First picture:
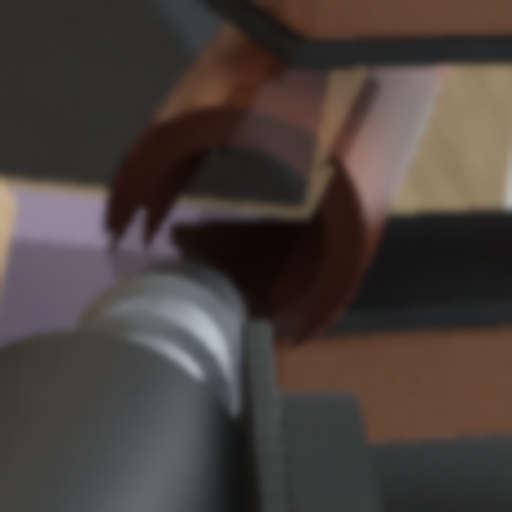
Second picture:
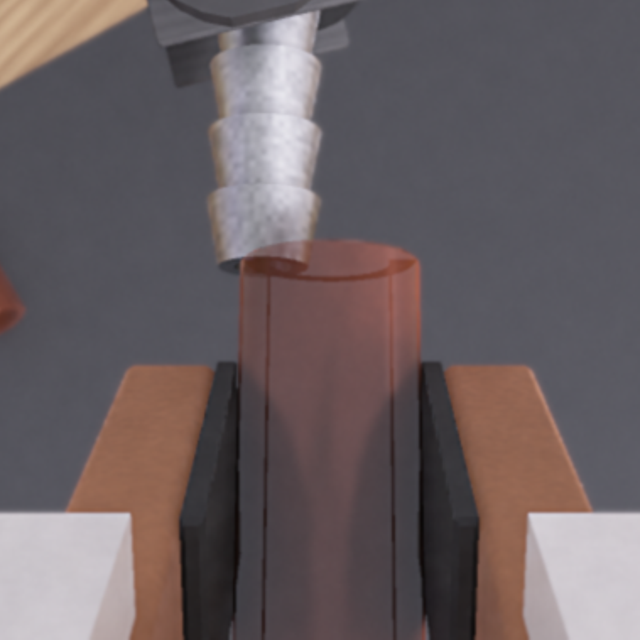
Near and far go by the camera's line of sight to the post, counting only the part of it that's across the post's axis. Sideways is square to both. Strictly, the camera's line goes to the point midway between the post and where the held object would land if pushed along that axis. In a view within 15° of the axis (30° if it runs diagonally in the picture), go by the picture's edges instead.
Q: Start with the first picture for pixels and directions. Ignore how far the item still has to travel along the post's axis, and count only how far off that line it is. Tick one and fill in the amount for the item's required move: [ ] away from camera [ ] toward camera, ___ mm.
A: Away from camera, 6.3 mm
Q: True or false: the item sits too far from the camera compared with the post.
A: False
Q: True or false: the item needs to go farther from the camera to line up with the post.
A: True
